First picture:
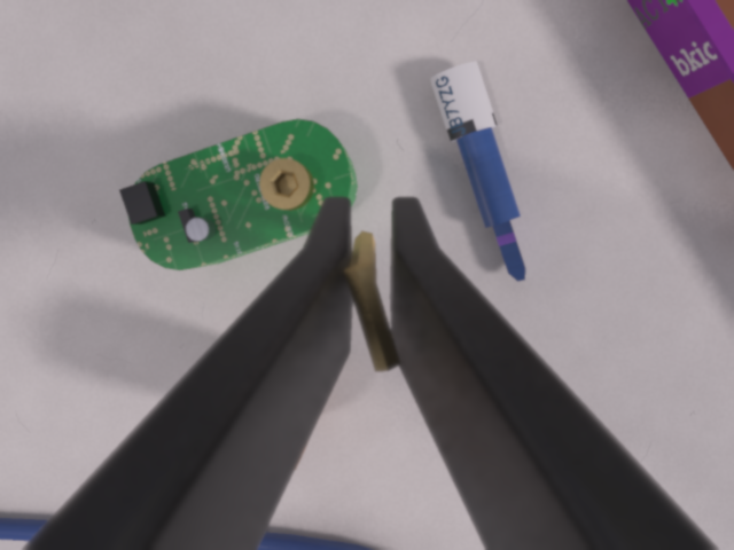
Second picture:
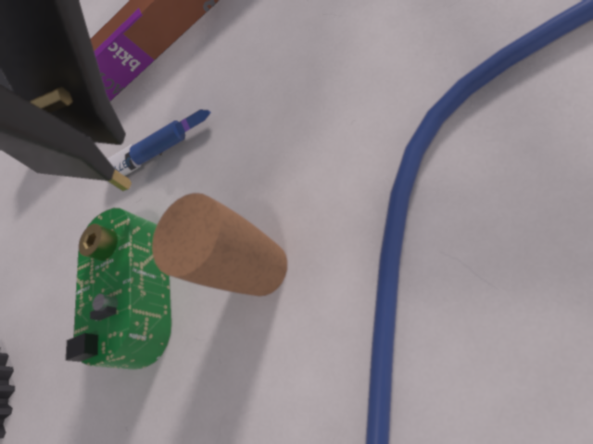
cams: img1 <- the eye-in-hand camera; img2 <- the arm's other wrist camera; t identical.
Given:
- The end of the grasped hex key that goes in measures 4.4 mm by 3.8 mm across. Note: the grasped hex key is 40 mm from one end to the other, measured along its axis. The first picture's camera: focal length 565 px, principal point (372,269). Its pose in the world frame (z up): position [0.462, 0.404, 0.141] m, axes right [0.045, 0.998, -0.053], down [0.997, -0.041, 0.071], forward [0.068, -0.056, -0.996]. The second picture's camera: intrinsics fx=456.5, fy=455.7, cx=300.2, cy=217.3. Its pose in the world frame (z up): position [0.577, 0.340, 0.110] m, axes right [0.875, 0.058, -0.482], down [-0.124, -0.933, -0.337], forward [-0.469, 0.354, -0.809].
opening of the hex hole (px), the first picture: (284,183)
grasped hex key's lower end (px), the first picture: (365,240)
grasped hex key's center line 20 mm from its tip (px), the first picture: (363,258)
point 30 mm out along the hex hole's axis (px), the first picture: (244,168)
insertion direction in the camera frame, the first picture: [0.05, -0.07, 1.00]
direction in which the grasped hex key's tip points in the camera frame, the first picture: [0.00, -0.21, 0.98]
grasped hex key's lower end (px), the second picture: (126,185)
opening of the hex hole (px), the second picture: (89,239)
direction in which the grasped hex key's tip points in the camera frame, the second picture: [0.35, 0.39, 0.85]
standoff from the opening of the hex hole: 0.000 m
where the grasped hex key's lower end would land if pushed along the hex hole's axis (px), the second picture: (127,186)
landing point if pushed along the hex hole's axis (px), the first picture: (365,240)
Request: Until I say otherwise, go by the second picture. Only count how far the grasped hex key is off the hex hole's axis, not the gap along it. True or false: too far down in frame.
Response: False
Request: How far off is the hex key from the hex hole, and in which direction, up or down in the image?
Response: 20 mm up
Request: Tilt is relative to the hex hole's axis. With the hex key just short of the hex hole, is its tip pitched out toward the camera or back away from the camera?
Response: Back away from the camera
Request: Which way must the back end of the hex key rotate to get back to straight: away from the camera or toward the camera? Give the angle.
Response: Away from the camera, 6°
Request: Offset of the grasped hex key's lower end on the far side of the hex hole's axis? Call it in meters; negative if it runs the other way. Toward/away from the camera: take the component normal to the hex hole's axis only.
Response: -0.005
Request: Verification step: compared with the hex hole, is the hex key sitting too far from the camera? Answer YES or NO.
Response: NO
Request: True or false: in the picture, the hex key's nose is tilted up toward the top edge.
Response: False
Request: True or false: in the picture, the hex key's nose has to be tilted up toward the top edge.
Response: True
